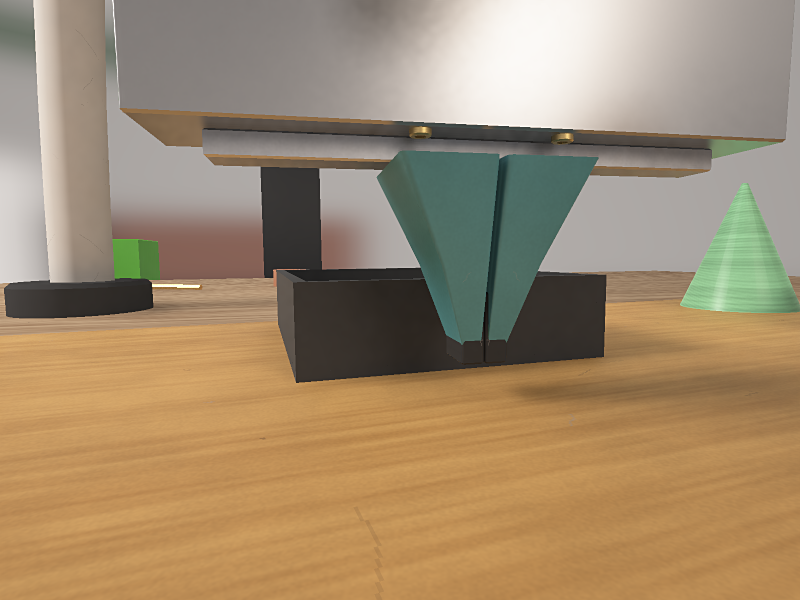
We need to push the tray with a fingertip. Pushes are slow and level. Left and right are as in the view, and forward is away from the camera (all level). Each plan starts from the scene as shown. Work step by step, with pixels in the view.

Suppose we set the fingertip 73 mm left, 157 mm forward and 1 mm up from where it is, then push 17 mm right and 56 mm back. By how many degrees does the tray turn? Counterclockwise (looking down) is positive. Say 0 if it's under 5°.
Center of mass: [406, 316]
Path: [308, 299] to [321, 309]
Looking along the push, its line passes 35 mm right of the center of mass.
Pushing on the right turns it counterclockwise.
Answer: 17

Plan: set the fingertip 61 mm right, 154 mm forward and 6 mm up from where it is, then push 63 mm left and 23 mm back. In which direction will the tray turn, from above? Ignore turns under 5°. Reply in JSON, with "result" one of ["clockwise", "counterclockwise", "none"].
Center of mass: [406, 316]
Path: [538, 289] to [432, 293]
Looking along the push, its line passes 33 mm right of the center of mass.
Pushing on the right turns it counterclockwise.
Answer: {"result": "counterclockwise"}

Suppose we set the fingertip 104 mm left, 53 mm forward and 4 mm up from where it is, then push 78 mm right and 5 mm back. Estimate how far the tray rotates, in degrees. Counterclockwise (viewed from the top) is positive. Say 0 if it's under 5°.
Center of mass: [406, 316]
Path: [171, 318] to [383, 318]
Looking along the push, its line passes 43 mm right of the center of mass.
Pushing on the right turns it counterclockwise.
Answer: 23
